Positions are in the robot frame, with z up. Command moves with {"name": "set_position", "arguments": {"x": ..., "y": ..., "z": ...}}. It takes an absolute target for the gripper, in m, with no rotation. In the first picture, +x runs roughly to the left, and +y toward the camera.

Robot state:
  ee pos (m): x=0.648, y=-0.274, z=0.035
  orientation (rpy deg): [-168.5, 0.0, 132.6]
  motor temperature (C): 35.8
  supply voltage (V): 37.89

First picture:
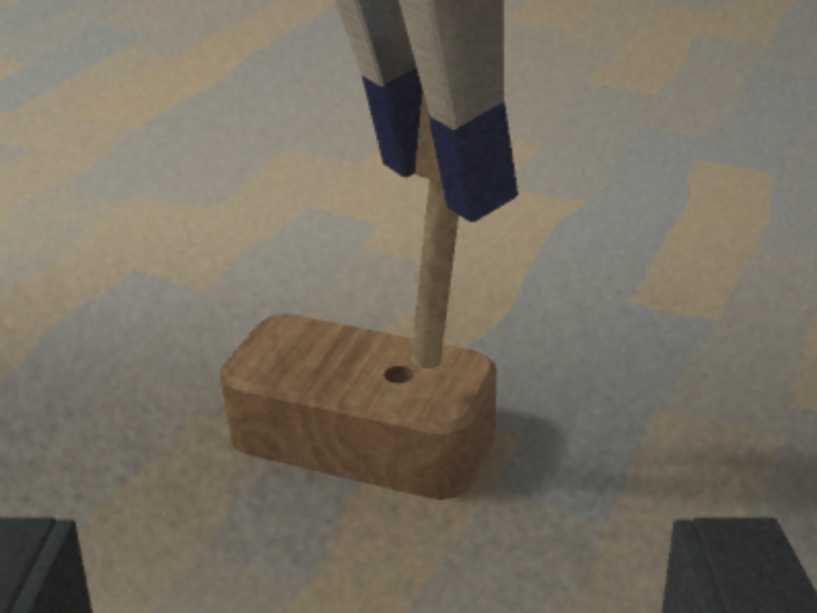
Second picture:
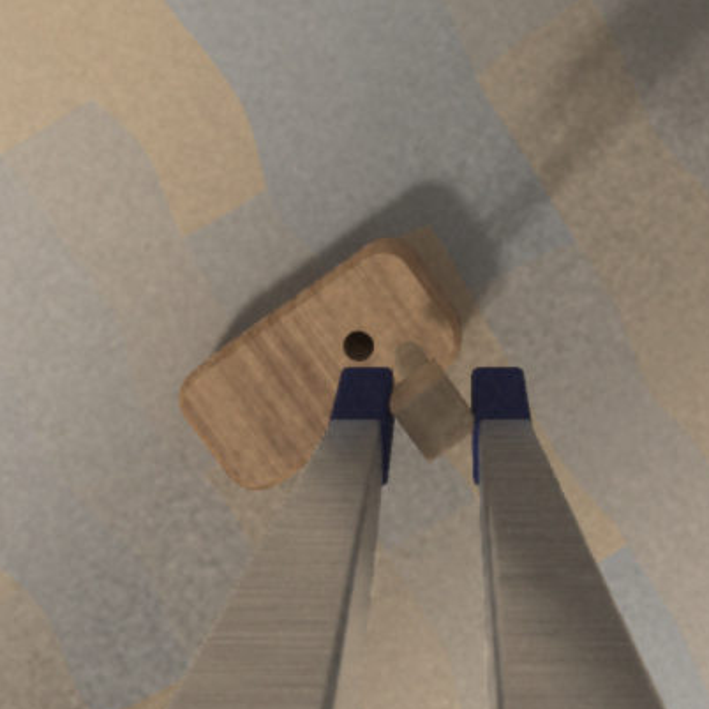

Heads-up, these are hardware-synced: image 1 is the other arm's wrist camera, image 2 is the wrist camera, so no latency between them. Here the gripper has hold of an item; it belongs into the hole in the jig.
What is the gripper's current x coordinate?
0.648
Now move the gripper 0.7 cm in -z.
{"name": "set_position", "arguments": {"x": 0.648, "y": -0.274, "z": 0.028}}
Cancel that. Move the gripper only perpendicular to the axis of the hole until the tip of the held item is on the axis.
{"name": "set_position", "arguments": {"x": 0.656, "y": -0.283, "z": 0.035}}
